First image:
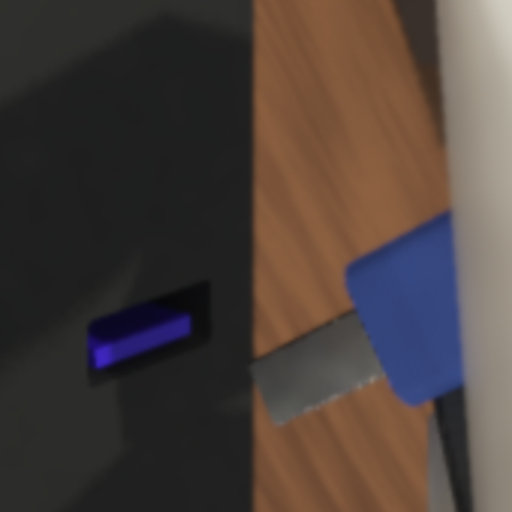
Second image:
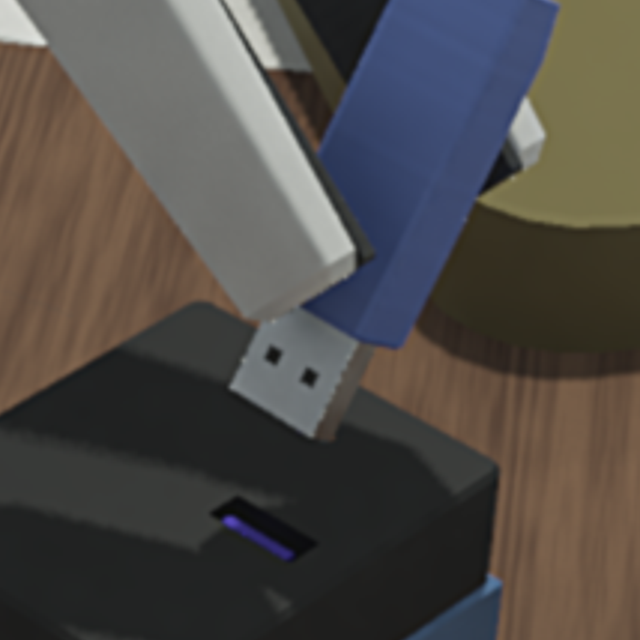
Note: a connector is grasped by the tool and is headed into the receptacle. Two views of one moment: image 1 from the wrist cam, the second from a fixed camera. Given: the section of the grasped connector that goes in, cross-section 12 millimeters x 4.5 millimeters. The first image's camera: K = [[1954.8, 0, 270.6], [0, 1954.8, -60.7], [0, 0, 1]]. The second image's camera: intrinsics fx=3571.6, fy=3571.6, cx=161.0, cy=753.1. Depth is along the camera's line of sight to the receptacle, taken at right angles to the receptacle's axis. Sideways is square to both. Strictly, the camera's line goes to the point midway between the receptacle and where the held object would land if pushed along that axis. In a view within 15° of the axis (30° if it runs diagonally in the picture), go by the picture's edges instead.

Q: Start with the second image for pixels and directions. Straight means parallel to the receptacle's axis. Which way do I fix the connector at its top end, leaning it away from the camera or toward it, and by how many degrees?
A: Toward the camera, 26°
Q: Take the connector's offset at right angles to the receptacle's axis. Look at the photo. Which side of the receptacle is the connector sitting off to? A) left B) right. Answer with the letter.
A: B
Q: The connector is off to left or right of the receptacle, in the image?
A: Right
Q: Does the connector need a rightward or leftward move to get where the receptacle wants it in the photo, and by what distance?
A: Leftward, 1.0 mm
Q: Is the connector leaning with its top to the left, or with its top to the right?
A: Top to the right
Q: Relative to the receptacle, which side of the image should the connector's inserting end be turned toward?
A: Right
